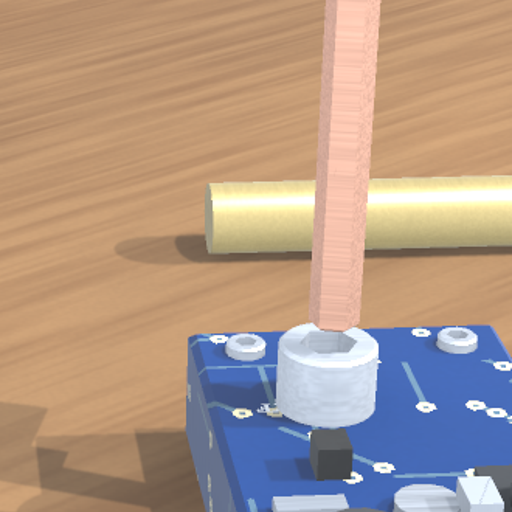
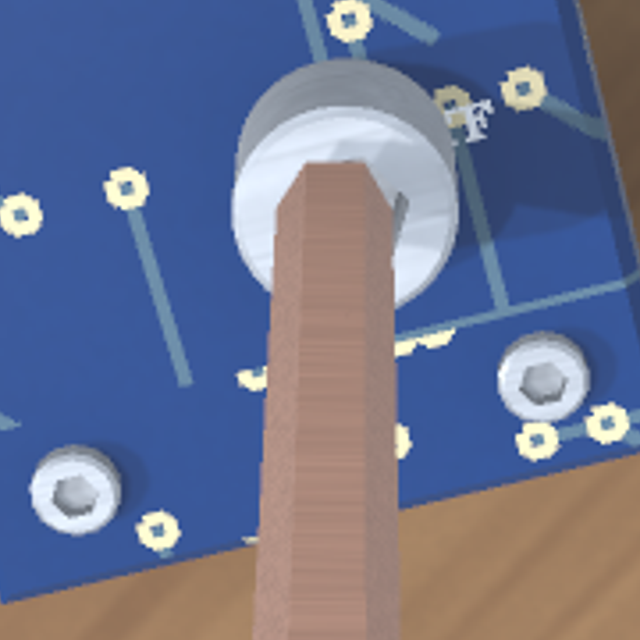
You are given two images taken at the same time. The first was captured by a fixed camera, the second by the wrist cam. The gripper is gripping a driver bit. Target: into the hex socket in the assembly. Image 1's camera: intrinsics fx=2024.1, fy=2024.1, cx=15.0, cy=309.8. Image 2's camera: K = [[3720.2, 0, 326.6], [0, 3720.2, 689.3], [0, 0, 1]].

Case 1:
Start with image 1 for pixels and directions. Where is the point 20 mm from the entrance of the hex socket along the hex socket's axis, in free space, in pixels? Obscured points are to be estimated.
(339, 155)
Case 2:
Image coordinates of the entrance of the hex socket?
(328, 341)
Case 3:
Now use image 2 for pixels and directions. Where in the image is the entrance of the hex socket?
(345, 217)
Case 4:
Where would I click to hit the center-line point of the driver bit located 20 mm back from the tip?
(331, 400)
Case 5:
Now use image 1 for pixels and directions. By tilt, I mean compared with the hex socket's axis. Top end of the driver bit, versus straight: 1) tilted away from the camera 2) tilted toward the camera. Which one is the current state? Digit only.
1
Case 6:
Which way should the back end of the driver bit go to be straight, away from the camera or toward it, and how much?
Toward the camera, 1.5 degrees.
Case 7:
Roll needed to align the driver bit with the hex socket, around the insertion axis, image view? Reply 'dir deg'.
ccw 16.0
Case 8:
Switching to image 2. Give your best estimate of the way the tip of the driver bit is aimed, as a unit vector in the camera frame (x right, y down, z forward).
[0.01, -0.49, 0.87]
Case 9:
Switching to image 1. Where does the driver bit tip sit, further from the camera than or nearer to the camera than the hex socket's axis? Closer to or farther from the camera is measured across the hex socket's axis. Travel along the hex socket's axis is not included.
Nearer
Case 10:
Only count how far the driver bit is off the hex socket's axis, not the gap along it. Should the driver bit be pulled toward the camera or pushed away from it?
pushed
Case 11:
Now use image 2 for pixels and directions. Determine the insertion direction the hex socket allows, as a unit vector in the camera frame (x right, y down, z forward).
[0.01, -0.46, 0.89]
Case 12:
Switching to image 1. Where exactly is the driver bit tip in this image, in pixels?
(333, 323)
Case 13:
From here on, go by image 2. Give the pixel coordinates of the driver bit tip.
(334, 206)
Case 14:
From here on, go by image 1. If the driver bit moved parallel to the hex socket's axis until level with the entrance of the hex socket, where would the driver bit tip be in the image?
(332, 348)
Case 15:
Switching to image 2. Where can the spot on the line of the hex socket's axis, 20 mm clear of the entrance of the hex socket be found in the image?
(342, 395)
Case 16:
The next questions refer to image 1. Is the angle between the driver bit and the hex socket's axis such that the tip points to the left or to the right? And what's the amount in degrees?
0.0°
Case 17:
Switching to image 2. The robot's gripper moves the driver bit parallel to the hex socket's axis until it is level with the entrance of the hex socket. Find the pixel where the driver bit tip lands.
(334, 184)
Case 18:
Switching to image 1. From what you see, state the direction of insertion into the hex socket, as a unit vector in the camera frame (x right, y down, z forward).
[0.01, 0.90, 0.43]
